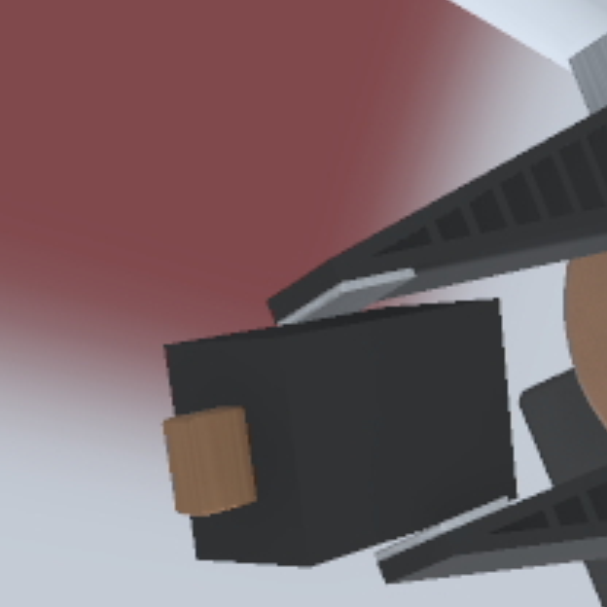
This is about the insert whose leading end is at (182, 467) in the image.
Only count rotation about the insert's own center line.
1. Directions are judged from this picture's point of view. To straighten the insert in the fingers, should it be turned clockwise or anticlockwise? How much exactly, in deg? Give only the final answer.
anticlockwise, 20 deg
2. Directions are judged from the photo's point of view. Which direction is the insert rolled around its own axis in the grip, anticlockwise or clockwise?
clockwise
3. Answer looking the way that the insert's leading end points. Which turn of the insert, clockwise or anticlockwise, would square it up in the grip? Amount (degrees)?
clockwise, 20 deg
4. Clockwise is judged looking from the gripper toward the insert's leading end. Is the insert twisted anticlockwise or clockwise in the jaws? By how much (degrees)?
anticlockwise, 20 deg
